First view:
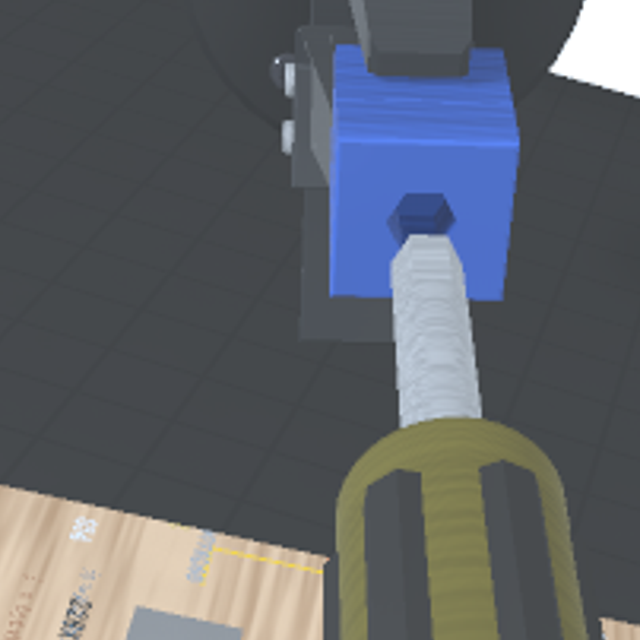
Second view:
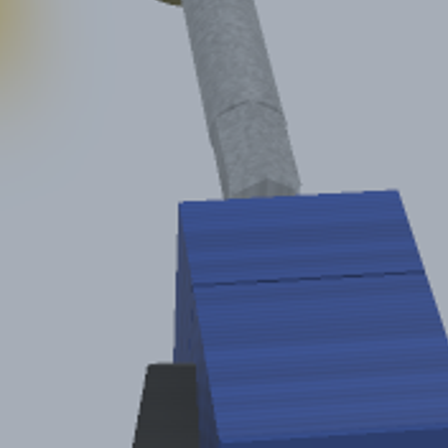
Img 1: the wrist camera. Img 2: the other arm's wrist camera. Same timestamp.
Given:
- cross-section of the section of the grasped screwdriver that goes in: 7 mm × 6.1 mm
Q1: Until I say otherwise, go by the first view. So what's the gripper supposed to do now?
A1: It's lined up and straight, so slide it straight in.
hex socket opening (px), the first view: (422, 223)
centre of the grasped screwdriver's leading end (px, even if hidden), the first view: (426, 262)
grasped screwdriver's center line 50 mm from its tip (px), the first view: (454, 563)
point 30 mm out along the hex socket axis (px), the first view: (436, 376)
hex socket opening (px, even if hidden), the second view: (279, 276)
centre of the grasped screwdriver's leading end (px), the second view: (264, 205)
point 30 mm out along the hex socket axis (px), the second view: (229, 58)
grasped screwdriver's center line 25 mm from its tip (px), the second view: (225, 35)
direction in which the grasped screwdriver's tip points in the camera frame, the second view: [0.08, 0.69, -0.72]
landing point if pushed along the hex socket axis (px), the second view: (281, 276)
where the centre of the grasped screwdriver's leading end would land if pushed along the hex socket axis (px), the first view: (422, 221)
